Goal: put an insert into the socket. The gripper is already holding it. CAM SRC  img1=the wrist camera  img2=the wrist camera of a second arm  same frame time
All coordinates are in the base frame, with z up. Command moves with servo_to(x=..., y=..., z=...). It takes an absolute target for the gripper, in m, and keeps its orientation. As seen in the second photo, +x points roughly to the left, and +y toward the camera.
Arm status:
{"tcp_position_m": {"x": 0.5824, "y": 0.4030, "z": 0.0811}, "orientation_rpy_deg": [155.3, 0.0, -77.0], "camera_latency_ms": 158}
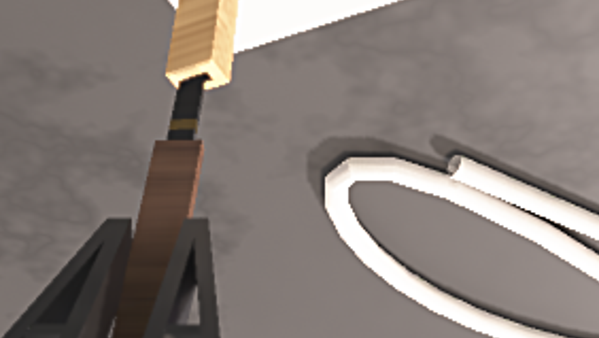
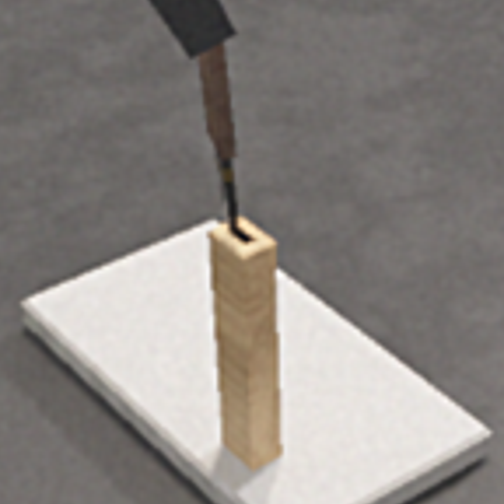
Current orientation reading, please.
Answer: [155.3, 0.0, -77.0]
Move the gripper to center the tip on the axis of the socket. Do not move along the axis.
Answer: servo_to(x=0.5812, y=0.4023, z=0.0811)
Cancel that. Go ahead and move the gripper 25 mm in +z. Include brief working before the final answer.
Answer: Now at {"x": 0.5824, "y": 0.4030, "z": 0.0811}
Move by {"x": 0.0000, "y": 0.0000, "z": 0.0250}
x: 0.5824 + 0.0000 = 0.5824
y: 0.4030 + 0.0000 = 0.4030
z: 0.0811 + 0.0250 = 0.1061
=> servo_to(x=0.5824, y=0.4030, z=0.1061)
